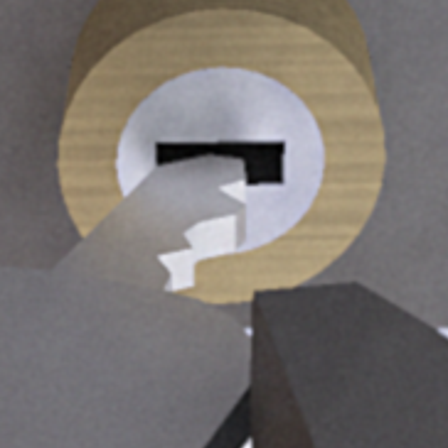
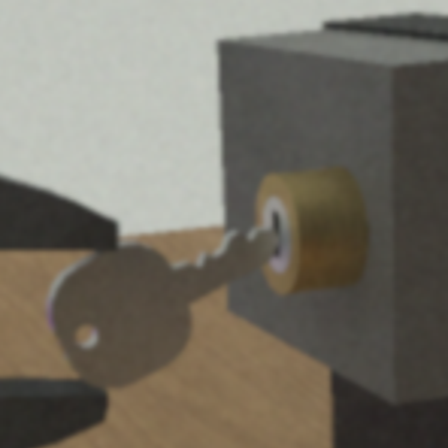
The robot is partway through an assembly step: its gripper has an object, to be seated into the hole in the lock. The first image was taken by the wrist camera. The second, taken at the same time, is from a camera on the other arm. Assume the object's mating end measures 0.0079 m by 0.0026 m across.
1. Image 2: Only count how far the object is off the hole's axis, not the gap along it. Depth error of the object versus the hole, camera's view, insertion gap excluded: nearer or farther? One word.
nearer
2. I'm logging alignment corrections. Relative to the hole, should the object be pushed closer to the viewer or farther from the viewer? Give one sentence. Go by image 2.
It should be pushed farther from the viewer.
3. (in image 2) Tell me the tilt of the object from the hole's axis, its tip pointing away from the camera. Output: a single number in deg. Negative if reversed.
-6.0
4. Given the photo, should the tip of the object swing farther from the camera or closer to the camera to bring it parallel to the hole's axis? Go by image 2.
Farther
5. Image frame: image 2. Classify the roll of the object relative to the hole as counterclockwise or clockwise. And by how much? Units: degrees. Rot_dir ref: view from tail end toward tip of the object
Counterclockwise, 0.8 deg
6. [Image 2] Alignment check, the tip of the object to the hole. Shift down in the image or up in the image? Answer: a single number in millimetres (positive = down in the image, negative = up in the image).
0.3
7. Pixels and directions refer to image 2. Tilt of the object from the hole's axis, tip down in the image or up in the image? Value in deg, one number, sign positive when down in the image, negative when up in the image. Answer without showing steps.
-20.5
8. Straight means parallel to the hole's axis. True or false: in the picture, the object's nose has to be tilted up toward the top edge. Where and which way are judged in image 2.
False
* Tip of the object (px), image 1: (225, 175)
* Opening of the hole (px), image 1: (219, 163)
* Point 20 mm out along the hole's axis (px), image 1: (221, 311)
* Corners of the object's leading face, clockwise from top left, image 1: (209, 155), (242, 159), (242, 194), (209, 190)
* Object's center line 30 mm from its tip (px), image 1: (32, 385)
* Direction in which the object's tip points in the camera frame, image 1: [0.45, -0.50, 0.74]
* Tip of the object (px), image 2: (274, 233)
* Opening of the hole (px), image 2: (276, 234)
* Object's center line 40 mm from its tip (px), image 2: (82, 335)
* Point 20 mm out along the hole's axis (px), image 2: (172, 247)
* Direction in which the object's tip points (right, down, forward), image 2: [0.88, -0.47, 0.05]
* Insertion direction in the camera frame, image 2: [0.97, -0.15, 0.21]
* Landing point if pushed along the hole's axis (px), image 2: (277, 233)
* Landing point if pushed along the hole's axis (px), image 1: (225, 171)
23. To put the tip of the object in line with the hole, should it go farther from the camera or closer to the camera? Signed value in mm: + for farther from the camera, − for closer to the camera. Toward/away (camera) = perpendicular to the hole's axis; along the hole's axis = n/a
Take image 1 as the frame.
-0.6
